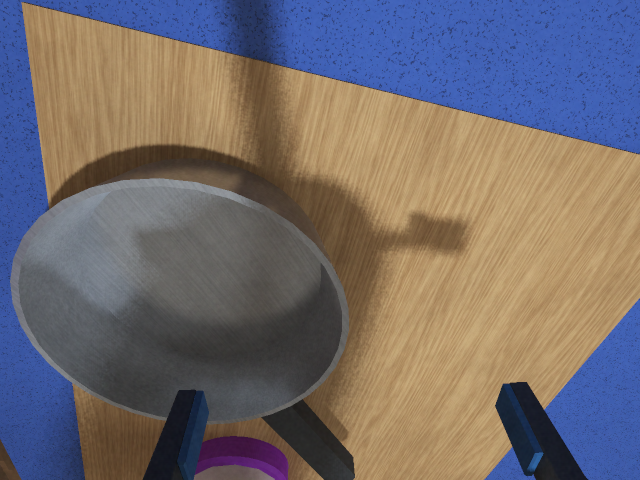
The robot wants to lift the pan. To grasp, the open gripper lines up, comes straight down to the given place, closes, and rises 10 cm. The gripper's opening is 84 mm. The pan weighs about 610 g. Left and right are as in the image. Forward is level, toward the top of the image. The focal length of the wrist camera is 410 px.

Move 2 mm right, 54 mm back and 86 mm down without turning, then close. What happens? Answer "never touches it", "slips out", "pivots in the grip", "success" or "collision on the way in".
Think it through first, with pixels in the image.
Open fingertips: (260, 324) and (417, 321)
Their height above the table: 40 mm
Way in: clear.
The fingers overlap it by 7 mm from their tips.
Width at the pads: 6 mm
Once gripped, the pads press on it about 10° from head-on.
Weight: about 610 g
Center of mass: (207, 295), 78 mm horizontally from the middle of where it's gripped
That's more twist than the pads can resist.
Answer: pivots in the grip
